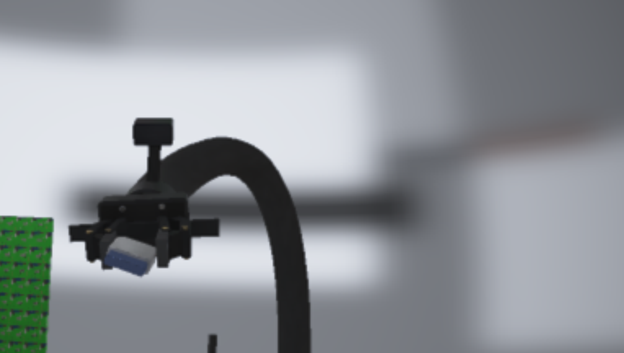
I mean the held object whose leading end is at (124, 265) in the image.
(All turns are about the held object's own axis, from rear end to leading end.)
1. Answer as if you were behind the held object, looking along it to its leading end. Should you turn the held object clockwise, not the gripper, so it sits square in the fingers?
Yes
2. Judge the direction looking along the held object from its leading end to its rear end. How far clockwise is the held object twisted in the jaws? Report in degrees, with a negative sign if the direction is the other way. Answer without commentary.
19
